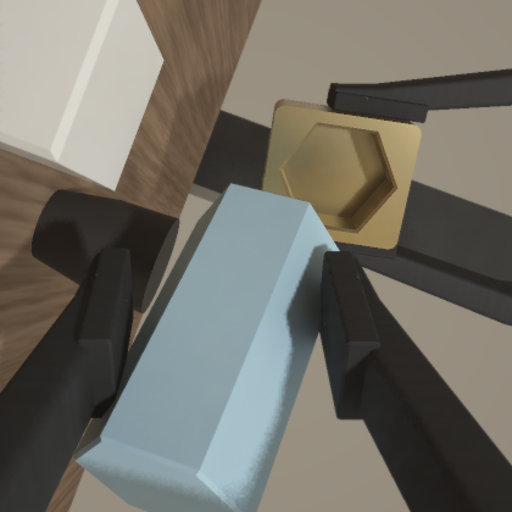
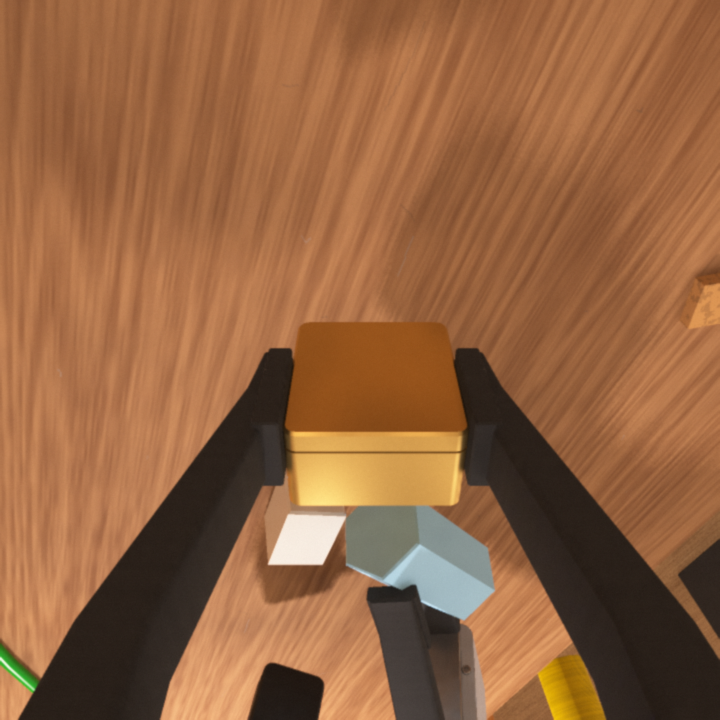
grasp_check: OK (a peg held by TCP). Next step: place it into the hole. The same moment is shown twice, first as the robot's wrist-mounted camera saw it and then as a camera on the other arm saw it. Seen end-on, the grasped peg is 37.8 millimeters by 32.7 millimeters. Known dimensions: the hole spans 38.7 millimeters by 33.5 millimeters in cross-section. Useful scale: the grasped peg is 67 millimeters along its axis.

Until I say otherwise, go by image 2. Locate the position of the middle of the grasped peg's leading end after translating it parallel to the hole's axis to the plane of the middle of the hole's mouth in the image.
[383, 389]
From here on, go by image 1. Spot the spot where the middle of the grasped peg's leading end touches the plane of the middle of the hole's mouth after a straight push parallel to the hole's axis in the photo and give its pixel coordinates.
[270, 180]
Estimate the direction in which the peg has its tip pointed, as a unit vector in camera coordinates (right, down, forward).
[0.35, -0.73, 0.59]
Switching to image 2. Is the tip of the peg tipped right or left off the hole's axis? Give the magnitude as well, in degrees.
left, 33.8°
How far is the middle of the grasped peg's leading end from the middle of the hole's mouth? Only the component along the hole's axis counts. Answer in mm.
68.5 mm
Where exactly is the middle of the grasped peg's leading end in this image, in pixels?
[379, 530]
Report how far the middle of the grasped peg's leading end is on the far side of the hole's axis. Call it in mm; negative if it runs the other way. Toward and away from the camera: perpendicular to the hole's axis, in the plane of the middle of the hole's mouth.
22.5
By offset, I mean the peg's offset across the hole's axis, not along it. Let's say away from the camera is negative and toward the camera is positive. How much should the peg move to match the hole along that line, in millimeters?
+22.5 mm
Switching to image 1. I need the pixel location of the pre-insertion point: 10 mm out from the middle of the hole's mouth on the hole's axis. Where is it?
[340, 185]
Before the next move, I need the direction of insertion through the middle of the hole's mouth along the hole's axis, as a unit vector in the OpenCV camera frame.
[0.05, -0.29, 0.96]
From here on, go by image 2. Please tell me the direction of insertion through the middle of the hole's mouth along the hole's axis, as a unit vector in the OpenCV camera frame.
[0.00, -0.82, -0.58]
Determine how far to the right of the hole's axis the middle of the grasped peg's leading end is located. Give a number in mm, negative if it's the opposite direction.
2.8
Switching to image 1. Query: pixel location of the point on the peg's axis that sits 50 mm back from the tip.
[192, 414]
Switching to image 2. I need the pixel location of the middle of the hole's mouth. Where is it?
[372, 438]
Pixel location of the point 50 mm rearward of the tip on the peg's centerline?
[441, 566]
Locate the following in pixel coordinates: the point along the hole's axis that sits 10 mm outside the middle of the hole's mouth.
[372, 463]
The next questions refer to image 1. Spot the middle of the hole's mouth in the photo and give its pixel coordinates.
[337, 179]
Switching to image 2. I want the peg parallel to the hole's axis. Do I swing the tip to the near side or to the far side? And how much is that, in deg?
far side, 17.9°
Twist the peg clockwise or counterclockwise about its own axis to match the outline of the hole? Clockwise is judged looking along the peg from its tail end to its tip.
clockwise
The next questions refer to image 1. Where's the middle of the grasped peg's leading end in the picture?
[270, 236]
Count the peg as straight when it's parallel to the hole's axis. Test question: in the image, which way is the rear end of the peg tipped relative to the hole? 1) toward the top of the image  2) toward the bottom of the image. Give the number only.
2
